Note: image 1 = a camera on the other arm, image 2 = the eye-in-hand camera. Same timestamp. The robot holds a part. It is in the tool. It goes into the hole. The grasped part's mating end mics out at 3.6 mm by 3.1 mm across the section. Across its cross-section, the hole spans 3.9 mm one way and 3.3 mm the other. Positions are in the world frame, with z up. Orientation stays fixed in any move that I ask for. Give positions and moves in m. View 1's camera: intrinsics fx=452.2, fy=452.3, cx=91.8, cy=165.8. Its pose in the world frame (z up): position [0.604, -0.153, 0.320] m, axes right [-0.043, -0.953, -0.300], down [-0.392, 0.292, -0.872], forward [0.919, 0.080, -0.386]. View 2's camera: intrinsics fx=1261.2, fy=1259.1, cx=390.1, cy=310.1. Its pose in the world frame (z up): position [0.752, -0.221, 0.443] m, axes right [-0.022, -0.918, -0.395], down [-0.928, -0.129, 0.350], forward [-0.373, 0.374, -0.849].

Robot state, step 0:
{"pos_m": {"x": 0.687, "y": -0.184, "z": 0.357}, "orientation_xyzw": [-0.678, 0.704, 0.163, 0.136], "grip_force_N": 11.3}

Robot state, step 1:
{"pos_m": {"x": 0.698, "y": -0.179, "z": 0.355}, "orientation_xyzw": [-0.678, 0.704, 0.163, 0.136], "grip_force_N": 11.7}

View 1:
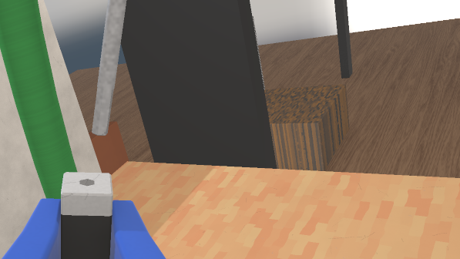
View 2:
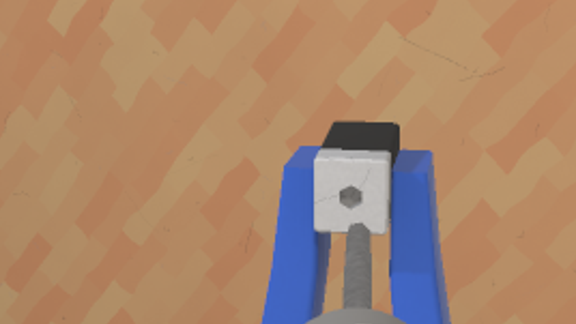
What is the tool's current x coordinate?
0.698
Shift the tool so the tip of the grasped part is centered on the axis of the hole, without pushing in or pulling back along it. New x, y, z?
{"x": 0.700, "y": -0.177, "z": 0.356}
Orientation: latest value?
[-0.678, 0.704, 0.163, 0.136]
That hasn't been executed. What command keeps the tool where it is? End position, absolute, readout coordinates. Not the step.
{"x": 0.698, "y": -0.179, "z": 0.355}
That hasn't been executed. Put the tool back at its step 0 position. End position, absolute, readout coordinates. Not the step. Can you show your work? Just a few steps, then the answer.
Now at {"x": 0.698, "y": -0.179, "z": 0.355}
Move by {"x": -0.011, "y": -0.005, "z": 0.002}
x: 0.698 - 0.011 = 0.687
y: -0.179 - 0.005 = -0.184
z: 0.355 + 0.002 = 0.357
Answer: {"x": 0.687, "y": -0.184, "z": 0.357}
